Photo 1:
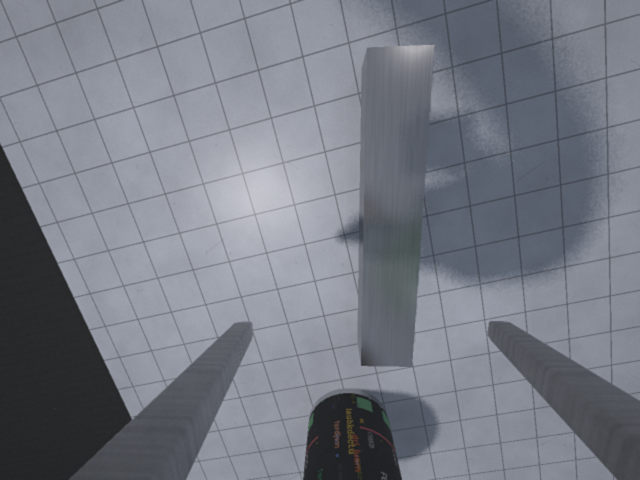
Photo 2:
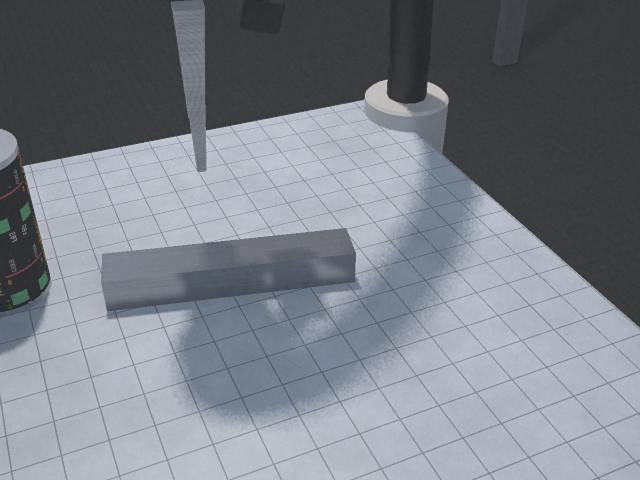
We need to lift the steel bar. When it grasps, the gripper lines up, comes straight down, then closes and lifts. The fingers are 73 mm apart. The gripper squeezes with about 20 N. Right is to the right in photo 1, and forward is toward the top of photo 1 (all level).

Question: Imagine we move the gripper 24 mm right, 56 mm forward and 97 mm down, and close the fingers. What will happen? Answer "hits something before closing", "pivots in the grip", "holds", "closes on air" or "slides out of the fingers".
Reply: pivots in the grip

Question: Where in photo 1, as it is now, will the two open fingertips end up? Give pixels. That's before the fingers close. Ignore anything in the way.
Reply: (331, 161) and (453, 157)

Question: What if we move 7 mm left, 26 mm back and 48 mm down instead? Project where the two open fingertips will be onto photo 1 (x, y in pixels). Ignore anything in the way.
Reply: (267, 324) and (412, 323)

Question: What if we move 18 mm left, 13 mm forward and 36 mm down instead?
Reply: (234, 257) and (403, 254)

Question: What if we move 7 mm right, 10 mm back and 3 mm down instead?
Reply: (276, 350) and (499, 351)

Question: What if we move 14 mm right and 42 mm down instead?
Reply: (307, 280) and (468, 278)
